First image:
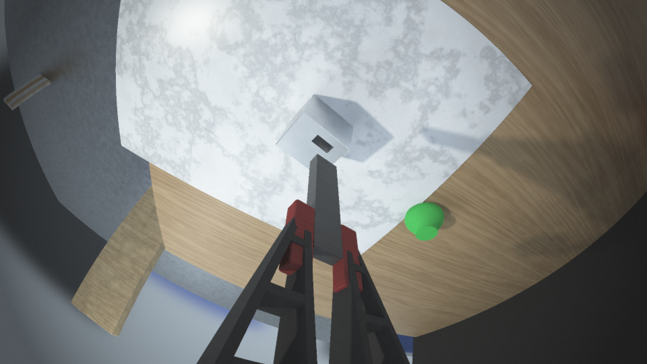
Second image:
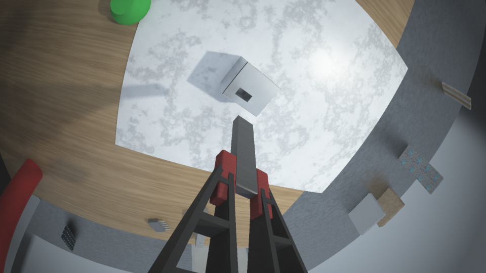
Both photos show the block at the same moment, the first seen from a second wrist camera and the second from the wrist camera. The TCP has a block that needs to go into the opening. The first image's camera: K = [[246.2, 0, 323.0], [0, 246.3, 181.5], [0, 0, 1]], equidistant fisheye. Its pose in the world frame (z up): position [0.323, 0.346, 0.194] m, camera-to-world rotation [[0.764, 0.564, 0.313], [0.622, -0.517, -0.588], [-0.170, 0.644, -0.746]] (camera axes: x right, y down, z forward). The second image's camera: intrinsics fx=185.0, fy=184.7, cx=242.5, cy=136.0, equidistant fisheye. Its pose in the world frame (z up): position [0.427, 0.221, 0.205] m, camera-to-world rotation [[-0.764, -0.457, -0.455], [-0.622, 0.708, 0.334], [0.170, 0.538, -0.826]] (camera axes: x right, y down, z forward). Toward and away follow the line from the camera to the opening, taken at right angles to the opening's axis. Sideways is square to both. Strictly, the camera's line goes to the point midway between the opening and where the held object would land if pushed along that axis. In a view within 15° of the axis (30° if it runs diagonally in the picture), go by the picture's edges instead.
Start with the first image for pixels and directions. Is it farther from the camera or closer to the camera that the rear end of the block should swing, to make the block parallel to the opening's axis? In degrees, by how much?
farther, 6°
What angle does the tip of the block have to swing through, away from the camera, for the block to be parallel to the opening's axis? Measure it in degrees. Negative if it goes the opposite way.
-6
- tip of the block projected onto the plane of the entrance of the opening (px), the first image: (332, 133)
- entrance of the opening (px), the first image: (322, 144)
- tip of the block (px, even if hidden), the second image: (243, 122)
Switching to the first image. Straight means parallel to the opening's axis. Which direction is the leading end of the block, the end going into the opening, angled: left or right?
left
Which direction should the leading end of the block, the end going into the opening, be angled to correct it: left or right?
right
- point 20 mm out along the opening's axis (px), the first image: (317, 159)
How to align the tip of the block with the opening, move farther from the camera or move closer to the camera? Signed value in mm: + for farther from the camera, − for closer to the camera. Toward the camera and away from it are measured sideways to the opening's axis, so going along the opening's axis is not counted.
11.3
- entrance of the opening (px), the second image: (243, 94)
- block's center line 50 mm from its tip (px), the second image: (243, 167)
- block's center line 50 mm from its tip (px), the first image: (323, 223)
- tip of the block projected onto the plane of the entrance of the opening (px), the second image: (236, 104)
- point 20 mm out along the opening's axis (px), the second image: (247, 102)
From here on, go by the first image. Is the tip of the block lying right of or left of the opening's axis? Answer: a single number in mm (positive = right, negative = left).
4.5
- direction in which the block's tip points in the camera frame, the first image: [0.00, -0.60, 0.80]
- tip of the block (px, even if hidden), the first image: (323, 163)
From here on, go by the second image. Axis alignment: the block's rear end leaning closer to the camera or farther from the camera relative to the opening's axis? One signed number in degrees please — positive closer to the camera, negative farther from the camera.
0
